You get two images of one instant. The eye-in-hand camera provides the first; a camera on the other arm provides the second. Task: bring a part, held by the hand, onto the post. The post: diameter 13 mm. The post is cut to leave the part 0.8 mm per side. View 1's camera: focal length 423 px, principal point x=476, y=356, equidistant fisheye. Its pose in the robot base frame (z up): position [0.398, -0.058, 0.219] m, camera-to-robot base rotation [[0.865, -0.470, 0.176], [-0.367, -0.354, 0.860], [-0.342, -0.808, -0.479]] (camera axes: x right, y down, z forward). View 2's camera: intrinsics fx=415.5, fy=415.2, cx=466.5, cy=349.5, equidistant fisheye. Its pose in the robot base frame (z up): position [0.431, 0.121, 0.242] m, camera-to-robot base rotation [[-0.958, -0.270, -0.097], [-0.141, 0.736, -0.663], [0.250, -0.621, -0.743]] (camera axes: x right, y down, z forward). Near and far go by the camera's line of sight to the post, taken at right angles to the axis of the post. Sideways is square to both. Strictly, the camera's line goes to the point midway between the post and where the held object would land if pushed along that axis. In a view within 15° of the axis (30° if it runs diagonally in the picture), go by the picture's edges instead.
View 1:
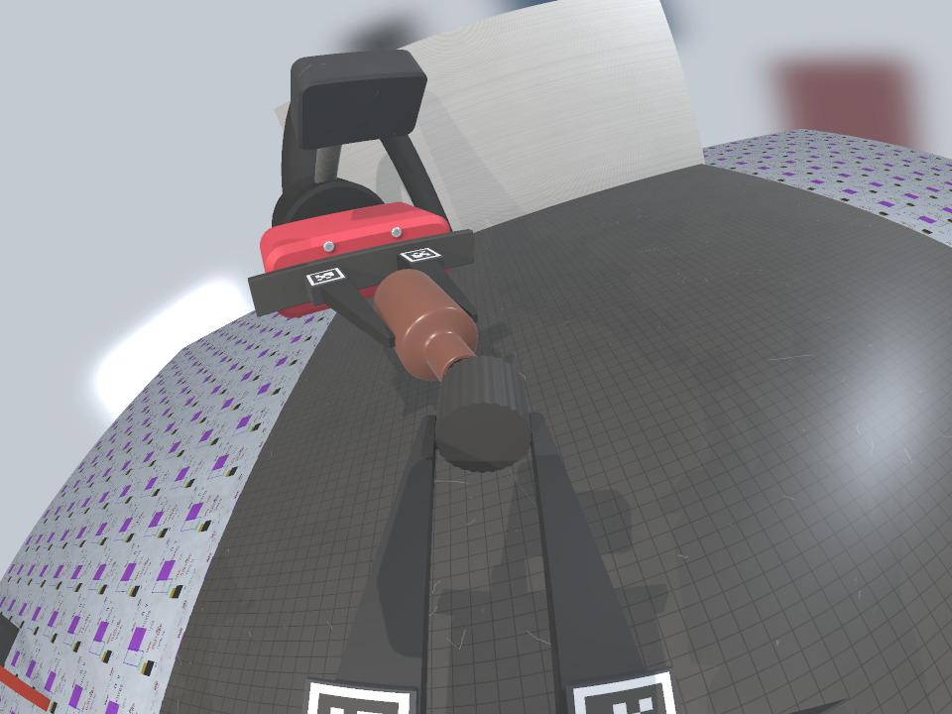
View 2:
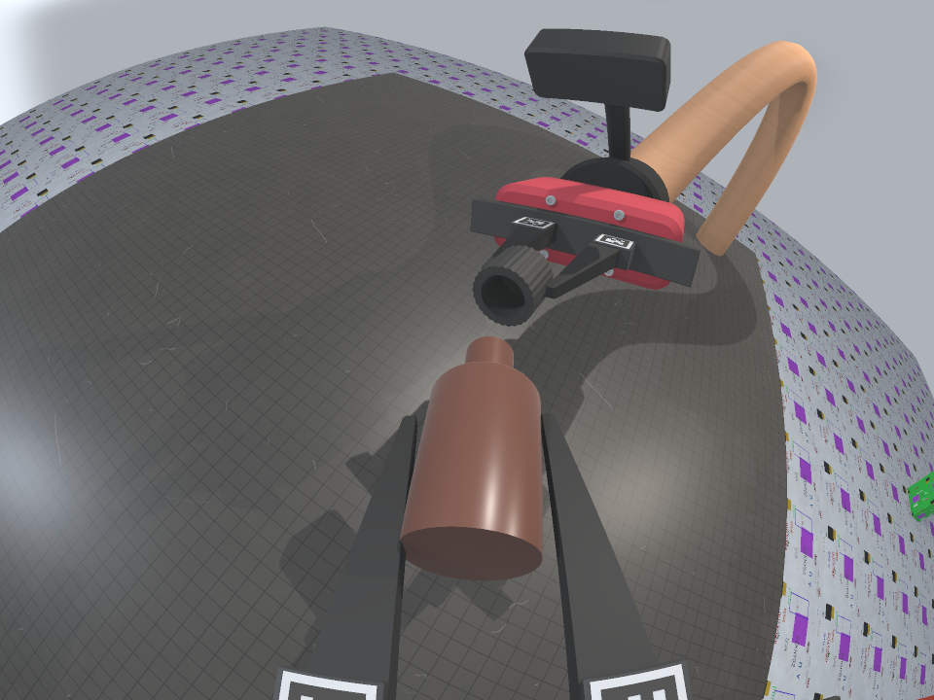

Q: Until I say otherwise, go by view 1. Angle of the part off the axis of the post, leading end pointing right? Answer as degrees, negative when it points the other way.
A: +21

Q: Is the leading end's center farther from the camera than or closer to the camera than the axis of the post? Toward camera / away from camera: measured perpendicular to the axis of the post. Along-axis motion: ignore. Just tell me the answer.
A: Closer

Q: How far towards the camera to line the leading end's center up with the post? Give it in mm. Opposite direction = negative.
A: -7
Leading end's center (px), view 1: x=481, y=391
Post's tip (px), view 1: x=462, y=374
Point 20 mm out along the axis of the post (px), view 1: x=493, y=414
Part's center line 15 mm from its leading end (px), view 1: x=483, y=433
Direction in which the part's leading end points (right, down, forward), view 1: [-0.01, -0.54, 0.84]
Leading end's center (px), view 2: x=502, y=297
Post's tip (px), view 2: x=490, y=354
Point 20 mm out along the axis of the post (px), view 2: x=493, y=313
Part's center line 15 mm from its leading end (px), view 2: x=522, y=276
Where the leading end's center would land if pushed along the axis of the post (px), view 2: x=500, y=334
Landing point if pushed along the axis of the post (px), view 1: x=452, y=355

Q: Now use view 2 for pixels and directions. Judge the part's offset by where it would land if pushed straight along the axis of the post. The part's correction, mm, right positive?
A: -2 mm
